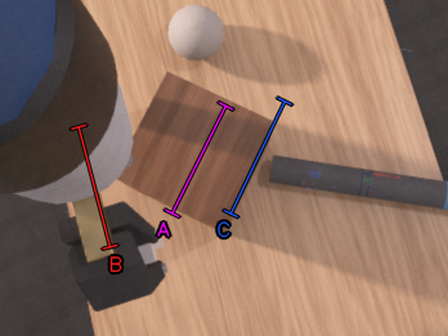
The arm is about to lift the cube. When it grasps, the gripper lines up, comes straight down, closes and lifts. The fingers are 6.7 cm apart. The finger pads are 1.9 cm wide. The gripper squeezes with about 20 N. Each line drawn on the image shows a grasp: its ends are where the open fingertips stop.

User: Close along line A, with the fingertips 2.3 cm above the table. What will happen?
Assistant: It's held firmly, and lifts cleanly.
